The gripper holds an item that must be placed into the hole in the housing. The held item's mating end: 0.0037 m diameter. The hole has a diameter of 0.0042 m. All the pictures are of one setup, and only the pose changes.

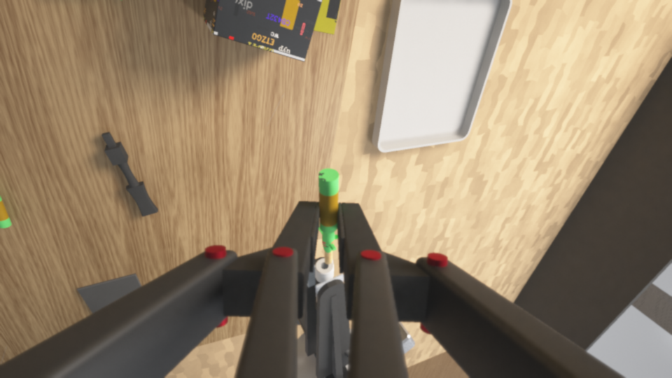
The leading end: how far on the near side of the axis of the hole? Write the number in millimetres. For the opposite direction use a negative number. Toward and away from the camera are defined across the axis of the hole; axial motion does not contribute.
4.6
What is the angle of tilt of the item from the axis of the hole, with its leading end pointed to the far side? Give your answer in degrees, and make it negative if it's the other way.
-2
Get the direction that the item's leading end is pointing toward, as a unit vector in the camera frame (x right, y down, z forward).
[-0.02, 0.74, 0.67]

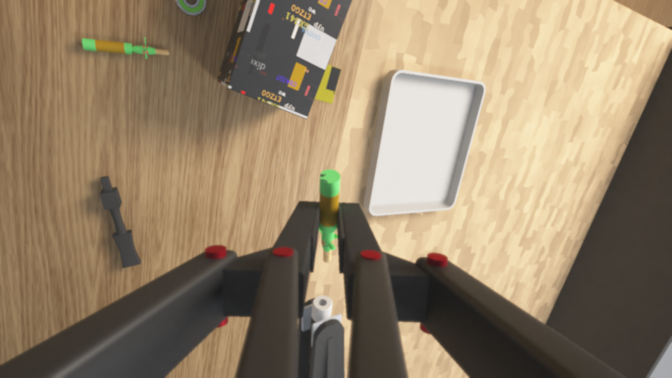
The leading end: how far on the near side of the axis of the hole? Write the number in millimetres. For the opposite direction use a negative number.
-8.0
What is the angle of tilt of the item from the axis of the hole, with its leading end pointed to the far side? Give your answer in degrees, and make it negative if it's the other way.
15
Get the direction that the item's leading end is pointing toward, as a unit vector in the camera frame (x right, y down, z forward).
[-0.04, 0.72, 0.69]

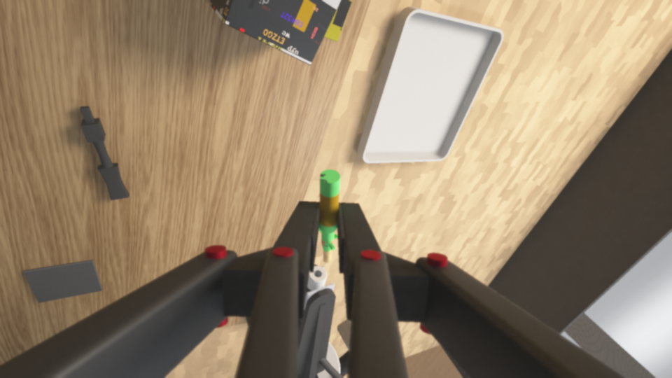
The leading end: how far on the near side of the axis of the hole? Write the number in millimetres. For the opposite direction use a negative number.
0.2
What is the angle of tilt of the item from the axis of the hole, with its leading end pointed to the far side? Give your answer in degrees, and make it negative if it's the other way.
3
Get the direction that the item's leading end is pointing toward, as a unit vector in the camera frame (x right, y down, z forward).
[-0.04, 0.72, 0.69]

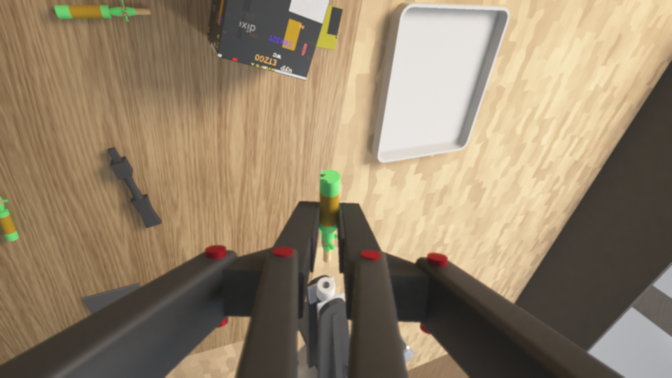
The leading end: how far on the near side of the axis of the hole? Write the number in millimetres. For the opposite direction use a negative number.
0.0
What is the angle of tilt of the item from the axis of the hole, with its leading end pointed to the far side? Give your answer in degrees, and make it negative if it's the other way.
0
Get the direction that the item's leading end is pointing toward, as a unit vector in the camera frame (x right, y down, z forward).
[-0.04, 0.72, 0.69]

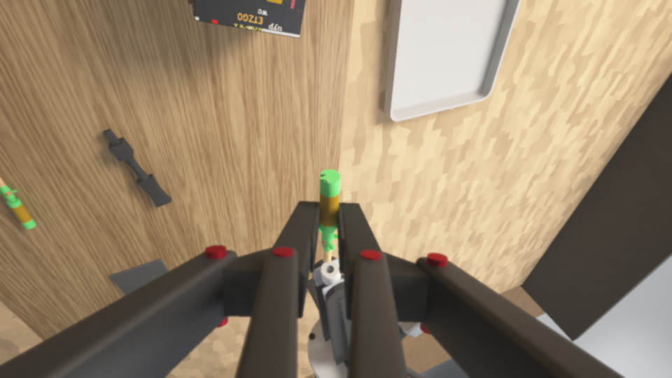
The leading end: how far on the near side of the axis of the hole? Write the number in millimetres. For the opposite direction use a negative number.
-1.9
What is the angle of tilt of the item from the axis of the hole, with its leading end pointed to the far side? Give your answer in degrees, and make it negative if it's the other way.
-7
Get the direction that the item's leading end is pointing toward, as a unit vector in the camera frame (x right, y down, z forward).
[-0.04, 0.72, 0.69]

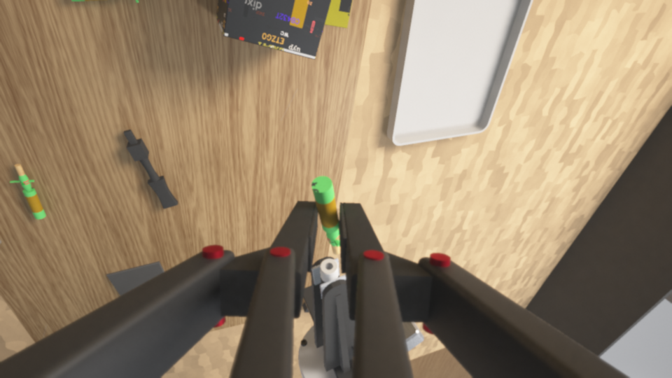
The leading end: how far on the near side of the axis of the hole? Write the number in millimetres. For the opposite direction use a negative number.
1.0
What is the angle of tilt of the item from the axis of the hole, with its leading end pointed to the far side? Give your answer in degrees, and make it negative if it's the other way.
6
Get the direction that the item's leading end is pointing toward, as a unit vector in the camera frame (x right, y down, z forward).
[0.10, 0.61, 0.79]

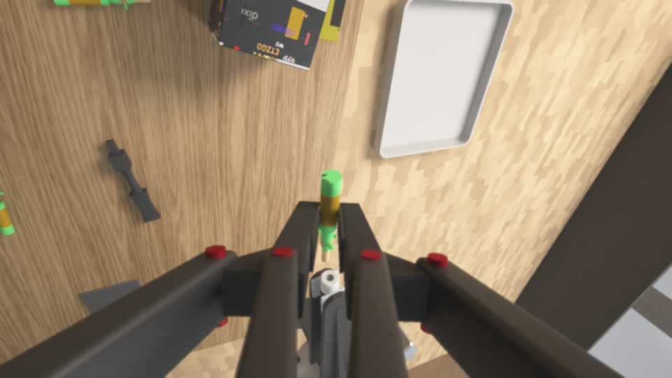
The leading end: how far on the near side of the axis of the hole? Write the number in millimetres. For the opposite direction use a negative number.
0.2
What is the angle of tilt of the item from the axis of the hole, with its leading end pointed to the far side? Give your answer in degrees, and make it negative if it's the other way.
0
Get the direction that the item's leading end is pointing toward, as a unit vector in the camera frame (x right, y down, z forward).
[-0.07, 0.72, 0.69]

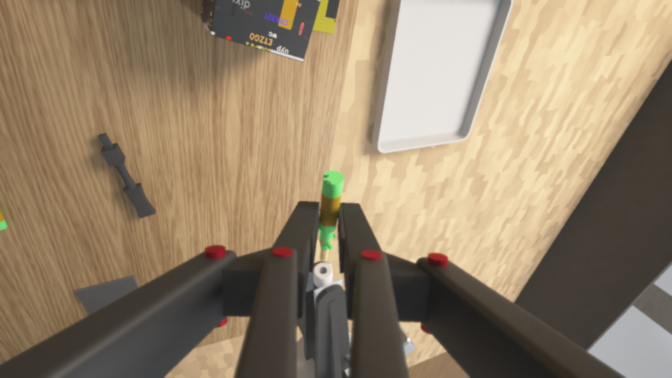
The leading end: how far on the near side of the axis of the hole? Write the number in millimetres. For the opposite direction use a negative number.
-0.1
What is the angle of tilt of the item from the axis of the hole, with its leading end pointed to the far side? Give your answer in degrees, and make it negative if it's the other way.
1
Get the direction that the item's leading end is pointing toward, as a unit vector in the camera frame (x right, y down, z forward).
[-0.09, 0.71, 0.70]
